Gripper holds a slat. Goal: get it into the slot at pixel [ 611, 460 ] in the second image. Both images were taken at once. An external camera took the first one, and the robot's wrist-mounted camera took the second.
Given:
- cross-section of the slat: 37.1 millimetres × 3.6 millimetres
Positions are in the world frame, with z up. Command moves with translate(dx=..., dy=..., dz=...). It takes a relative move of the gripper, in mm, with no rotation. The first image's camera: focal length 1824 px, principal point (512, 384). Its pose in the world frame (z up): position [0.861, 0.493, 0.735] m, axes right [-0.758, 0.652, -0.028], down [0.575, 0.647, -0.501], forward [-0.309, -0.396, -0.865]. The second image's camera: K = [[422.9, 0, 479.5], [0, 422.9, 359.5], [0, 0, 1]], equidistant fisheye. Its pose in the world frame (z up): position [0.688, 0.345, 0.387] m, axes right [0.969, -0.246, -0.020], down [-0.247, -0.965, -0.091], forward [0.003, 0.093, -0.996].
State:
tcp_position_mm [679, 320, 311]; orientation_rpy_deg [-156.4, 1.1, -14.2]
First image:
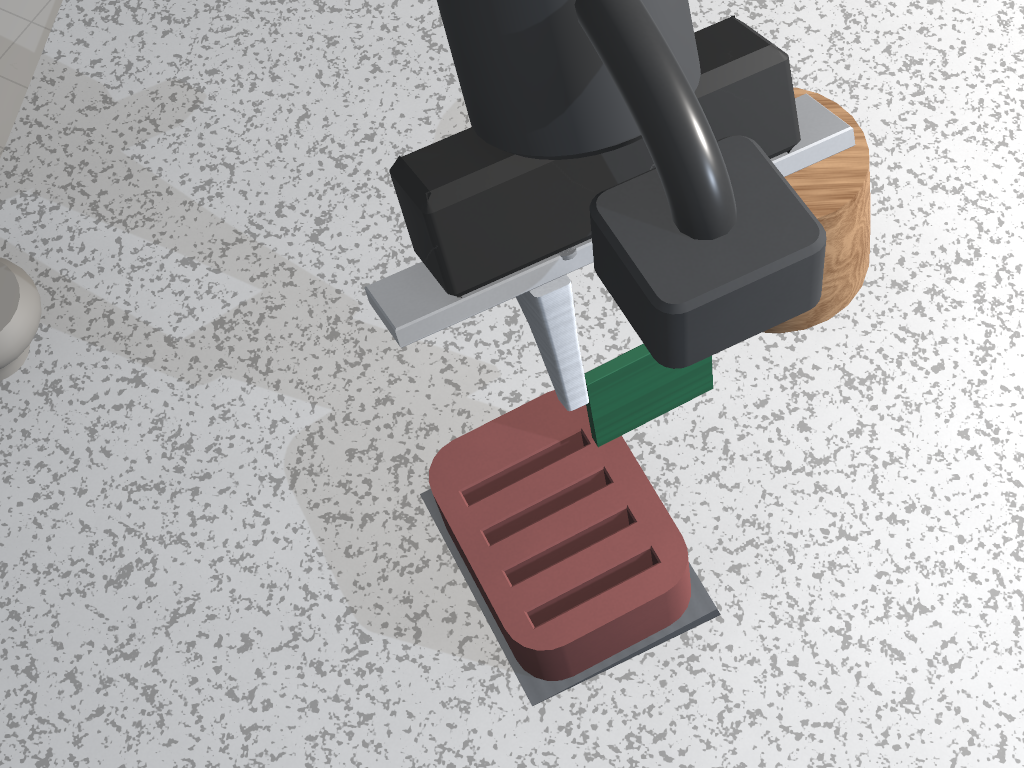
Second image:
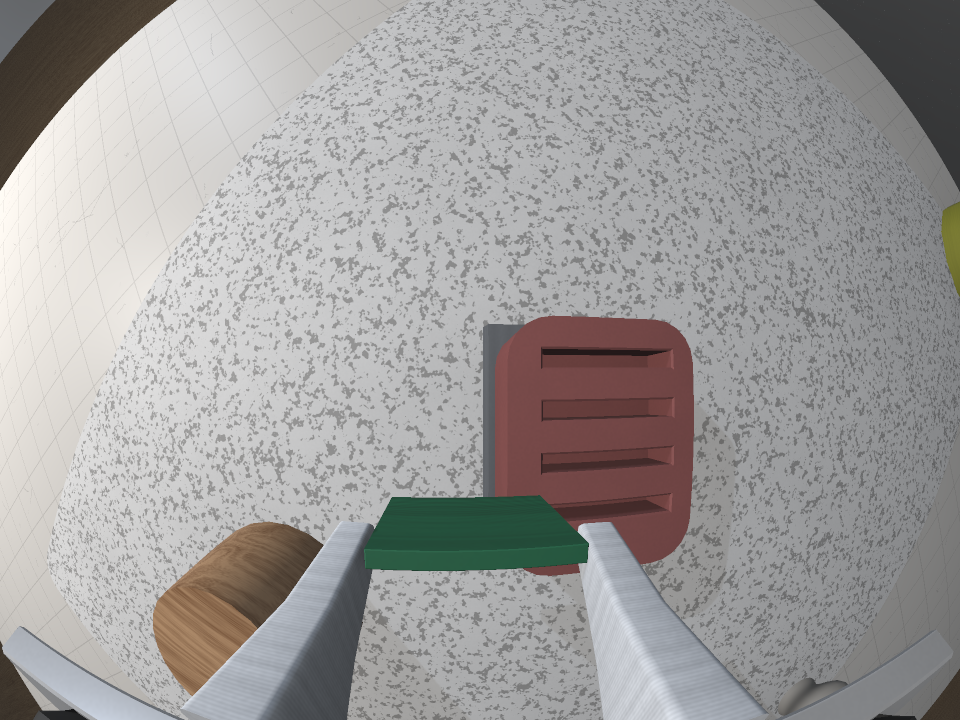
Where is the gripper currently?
[679, 320, 311]
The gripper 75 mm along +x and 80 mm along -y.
translate(dx=75, dy=-80, dz=0)
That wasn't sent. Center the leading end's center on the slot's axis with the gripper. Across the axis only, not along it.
translate(dx=40, dy=0, dz=-4)
